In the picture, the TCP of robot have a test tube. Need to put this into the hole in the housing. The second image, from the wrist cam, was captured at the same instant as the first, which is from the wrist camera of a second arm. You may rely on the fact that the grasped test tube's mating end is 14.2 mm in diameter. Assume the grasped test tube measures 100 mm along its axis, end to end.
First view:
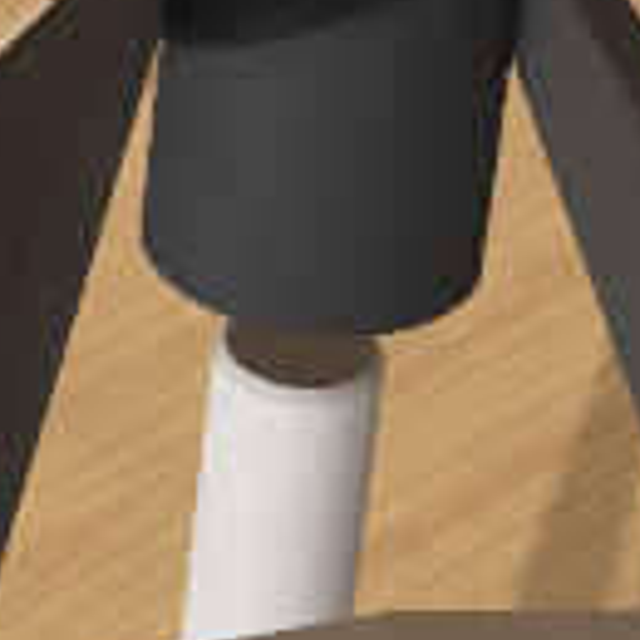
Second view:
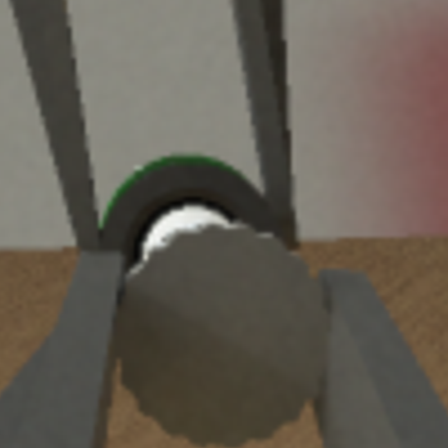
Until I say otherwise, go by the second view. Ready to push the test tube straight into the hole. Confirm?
Yes. It's lined up and straight, so slide it straight in.
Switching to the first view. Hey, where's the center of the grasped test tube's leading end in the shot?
[301, 342]
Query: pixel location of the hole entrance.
[312, 238]
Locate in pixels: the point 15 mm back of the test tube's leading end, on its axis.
[281, 507]
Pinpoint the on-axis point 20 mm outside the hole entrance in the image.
[285, 460]
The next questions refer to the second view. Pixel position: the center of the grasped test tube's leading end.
[193, 257]
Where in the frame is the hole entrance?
[192, 257]
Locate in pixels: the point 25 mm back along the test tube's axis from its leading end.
[198, 270]
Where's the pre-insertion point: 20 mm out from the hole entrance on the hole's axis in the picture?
[195, 266]
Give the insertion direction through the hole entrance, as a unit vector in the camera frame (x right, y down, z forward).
[-0.04, 0.10, 0.99]
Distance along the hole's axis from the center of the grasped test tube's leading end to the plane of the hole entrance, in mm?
9 mm
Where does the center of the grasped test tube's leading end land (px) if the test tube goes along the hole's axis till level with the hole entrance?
[192, 254]
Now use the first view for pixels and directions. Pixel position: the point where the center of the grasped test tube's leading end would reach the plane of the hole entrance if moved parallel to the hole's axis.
[314, 241]
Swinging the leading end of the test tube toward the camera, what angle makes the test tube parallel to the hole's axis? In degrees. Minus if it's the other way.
0
